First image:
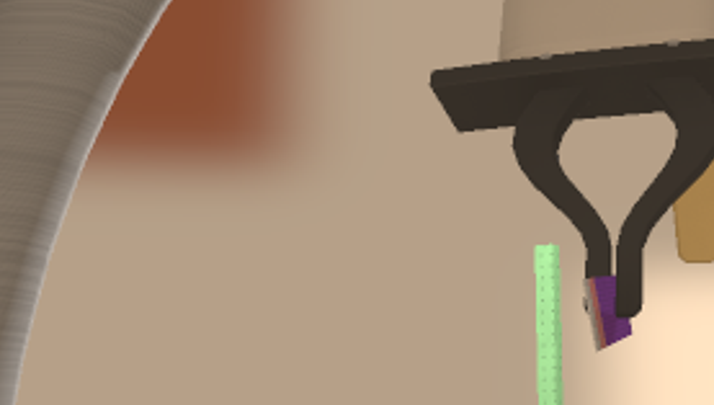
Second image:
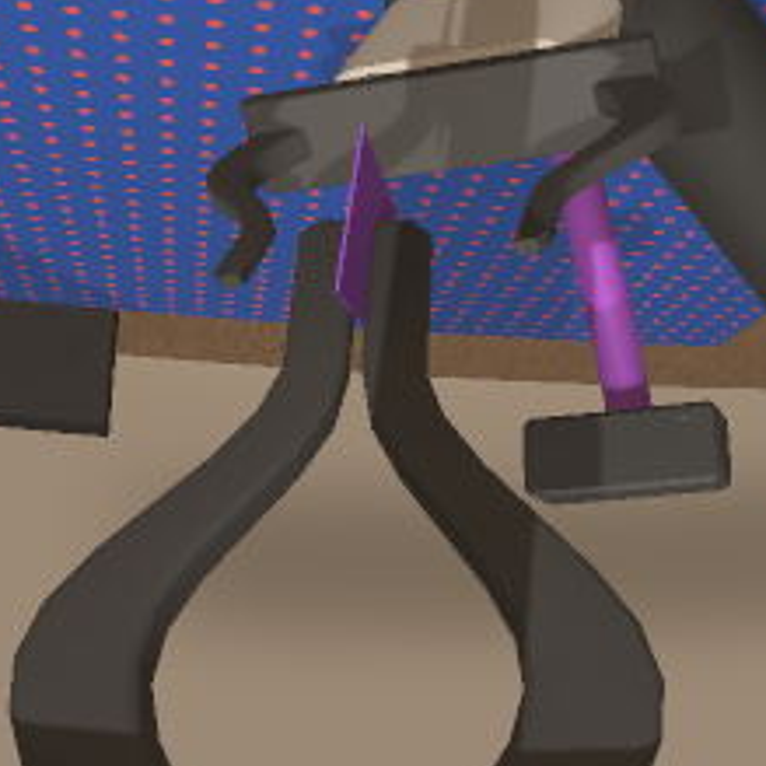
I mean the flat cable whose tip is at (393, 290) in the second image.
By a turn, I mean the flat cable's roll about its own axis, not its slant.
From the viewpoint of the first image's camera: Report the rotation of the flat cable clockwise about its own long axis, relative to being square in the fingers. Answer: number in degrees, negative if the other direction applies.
-7

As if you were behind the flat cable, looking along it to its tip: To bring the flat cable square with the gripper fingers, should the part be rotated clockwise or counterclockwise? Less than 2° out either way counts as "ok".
counterclockwise
